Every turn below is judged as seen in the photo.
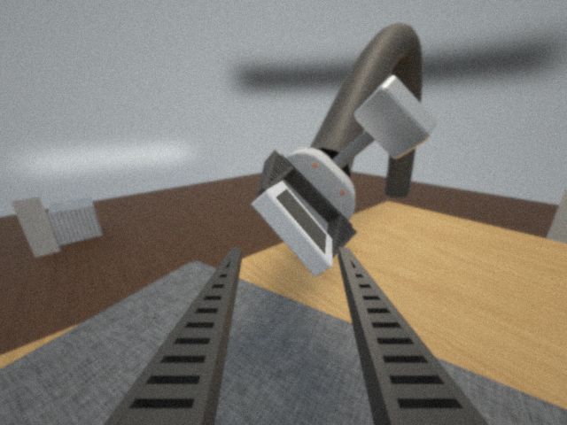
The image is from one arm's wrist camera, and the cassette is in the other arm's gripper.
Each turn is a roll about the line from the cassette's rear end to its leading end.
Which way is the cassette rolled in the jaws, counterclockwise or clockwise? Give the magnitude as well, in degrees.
clockwise, 4.3 deg
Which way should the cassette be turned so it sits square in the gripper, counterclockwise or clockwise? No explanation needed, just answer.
counterclockwise
